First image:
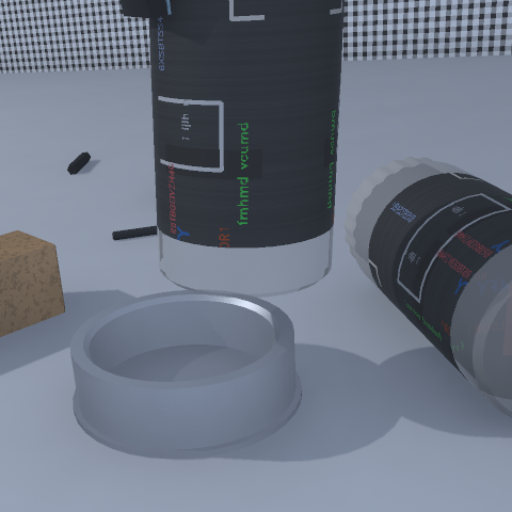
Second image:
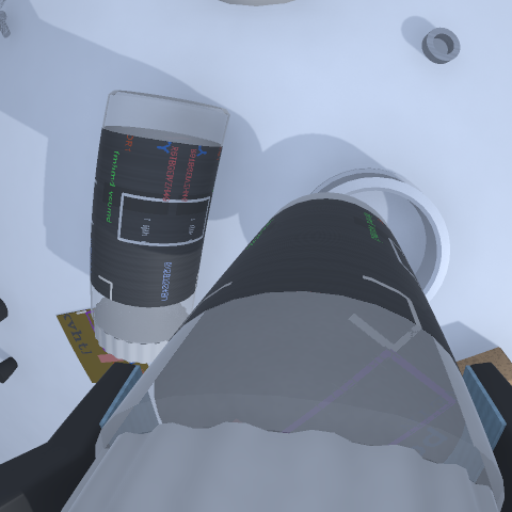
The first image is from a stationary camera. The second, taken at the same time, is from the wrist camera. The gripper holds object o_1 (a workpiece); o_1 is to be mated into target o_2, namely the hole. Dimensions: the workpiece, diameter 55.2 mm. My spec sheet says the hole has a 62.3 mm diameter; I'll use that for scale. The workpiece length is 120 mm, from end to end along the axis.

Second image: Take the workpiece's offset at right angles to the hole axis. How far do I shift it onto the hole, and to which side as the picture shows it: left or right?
19.1 mm to the right
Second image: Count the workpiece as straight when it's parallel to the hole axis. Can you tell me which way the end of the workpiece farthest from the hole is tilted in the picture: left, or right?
Left
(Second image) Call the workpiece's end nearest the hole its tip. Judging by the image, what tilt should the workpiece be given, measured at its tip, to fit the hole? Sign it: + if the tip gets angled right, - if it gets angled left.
-3°
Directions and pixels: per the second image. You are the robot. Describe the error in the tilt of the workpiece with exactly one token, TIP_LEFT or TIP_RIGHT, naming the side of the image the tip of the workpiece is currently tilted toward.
TIP_RIGHT
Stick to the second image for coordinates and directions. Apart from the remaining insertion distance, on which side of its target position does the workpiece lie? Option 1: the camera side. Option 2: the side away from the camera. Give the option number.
1
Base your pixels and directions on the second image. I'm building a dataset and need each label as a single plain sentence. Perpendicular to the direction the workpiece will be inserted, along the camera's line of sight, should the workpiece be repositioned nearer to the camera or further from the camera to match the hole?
It should be repositioned further from the camera.
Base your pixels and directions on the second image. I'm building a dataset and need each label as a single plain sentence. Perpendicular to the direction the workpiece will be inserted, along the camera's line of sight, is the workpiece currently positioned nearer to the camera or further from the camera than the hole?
It is positioned nearer to the camera.
